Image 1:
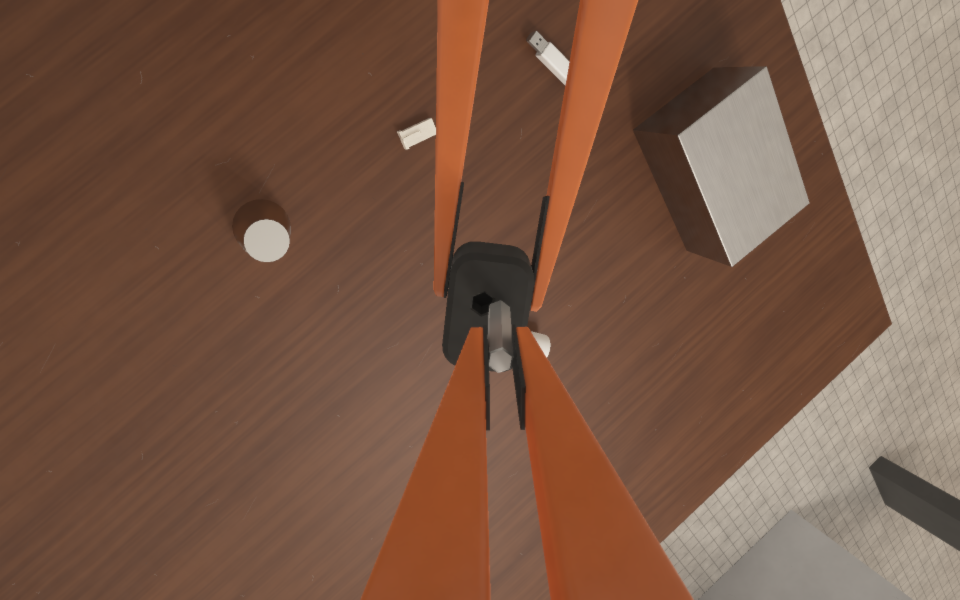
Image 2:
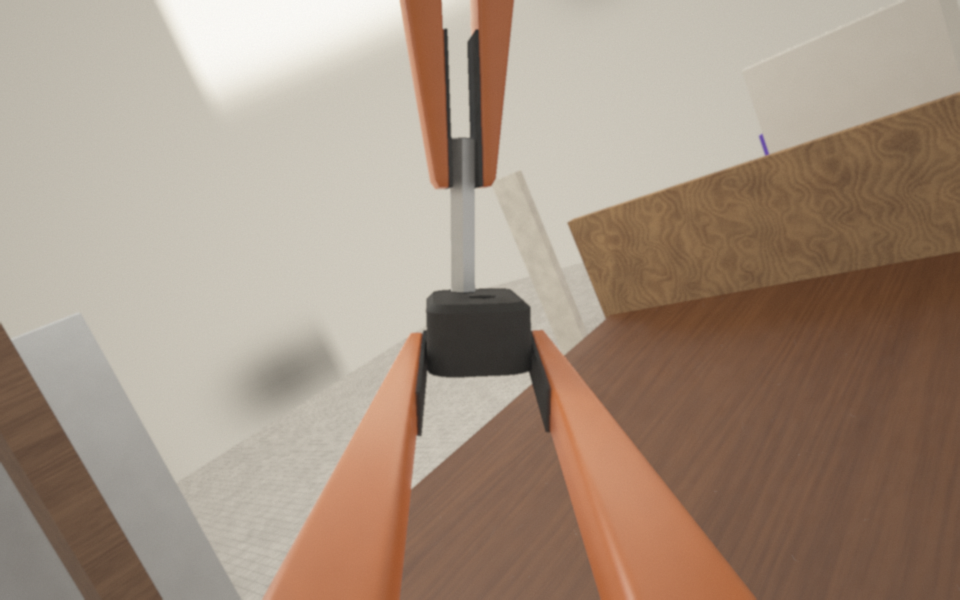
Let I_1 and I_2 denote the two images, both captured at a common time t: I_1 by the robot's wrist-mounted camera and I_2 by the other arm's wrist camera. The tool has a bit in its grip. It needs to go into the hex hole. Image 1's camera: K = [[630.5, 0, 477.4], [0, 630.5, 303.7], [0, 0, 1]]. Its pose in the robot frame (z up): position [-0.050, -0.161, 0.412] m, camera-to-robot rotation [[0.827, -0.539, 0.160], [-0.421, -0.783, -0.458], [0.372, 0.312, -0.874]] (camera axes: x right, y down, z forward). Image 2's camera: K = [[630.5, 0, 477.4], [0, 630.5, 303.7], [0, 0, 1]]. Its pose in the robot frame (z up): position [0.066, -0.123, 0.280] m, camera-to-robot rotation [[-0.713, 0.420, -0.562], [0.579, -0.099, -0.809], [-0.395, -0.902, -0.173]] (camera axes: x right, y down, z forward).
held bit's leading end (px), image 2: [463, 292]

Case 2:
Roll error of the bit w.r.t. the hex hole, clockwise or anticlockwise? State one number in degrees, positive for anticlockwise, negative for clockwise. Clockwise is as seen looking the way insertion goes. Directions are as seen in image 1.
-2
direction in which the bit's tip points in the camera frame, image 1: [0.02, -0.31, 0.95]
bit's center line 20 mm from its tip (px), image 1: [499, 335]
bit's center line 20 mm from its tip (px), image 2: [462, 207]

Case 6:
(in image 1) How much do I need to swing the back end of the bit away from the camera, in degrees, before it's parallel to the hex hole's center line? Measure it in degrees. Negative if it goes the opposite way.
0
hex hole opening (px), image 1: [482, 303]
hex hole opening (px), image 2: [483, 296]

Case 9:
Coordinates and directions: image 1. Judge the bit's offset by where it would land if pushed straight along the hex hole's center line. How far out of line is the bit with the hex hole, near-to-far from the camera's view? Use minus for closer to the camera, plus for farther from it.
+1.8 mm

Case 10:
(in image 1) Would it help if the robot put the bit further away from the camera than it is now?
No
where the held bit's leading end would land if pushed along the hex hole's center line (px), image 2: [463, 296]
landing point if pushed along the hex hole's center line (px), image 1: [498, 309]
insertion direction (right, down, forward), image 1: [0.00, -0.31, 0.95]
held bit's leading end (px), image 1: [499, 310]
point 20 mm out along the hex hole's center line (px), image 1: [483, 328]

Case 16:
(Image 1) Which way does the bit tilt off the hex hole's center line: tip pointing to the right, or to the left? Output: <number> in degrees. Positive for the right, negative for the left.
1
